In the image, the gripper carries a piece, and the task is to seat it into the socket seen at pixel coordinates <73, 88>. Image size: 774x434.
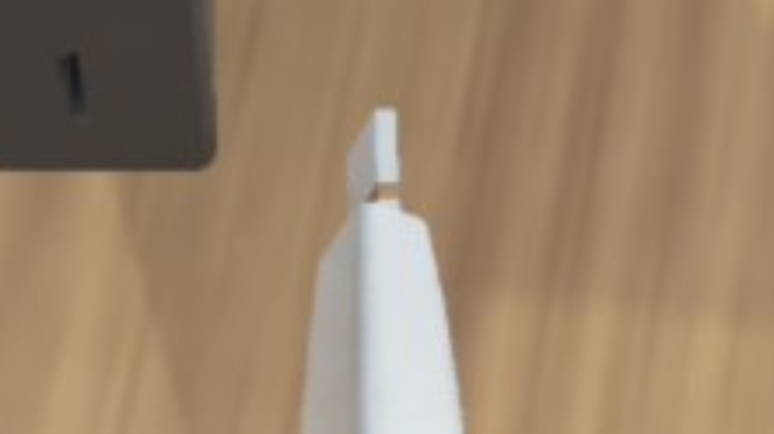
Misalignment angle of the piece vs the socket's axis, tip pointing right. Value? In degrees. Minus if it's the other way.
1
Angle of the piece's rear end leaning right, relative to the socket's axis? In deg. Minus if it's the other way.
-1
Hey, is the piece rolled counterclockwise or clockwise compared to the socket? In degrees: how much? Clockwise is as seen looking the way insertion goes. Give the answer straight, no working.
Clockwise, 25°
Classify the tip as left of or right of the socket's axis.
Right
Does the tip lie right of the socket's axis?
Yes
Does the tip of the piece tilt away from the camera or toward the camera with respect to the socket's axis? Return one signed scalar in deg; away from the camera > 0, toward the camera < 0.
-1
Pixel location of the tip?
[368, 134]
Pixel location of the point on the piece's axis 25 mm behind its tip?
[377, 412]
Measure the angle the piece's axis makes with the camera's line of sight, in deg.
44°
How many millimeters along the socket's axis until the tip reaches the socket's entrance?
2.7 mm
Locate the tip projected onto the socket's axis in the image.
[72, 115]
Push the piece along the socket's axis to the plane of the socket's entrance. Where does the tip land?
[367, 108]
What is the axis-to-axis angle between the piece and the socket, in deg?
1°
